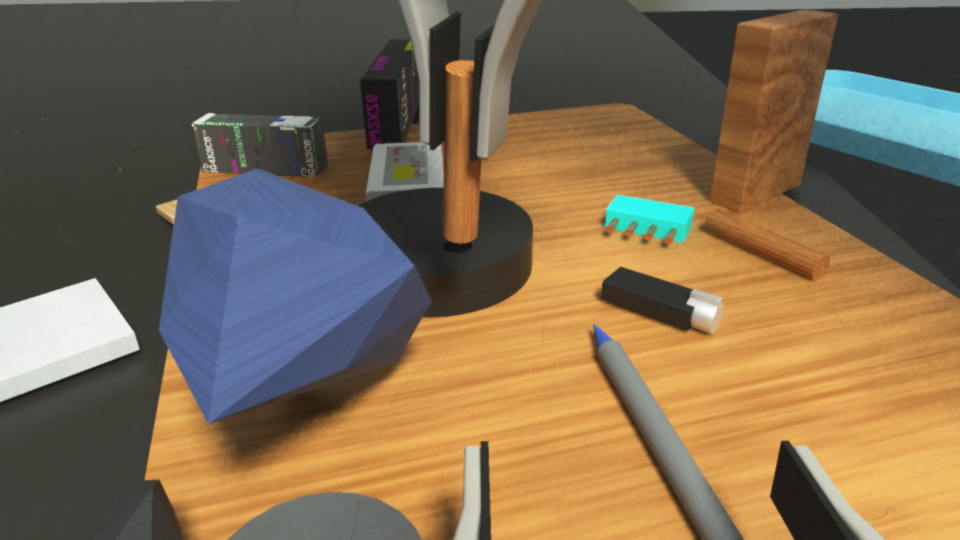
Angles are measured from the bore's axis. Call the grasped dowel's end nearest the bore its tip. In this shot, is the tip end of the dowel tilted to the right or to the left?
It's tilted to the left.

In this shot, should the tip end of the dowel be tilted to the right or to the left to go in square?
It should be tilted to the right.

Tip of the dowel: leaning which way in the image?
Left

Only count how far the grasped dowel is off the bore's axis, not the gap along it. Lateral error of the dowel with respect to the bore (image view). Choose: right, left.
Right

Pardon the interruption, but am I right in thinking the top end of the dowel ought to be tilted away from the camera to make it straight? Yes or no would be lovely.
Yes

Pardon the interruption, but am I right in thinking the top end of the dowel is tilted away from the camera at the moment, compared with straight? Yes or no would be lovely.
No

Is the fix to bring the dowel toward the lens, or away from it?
Away from the lens, 40.0 mm.

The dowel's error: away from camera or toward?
Toward the camera.
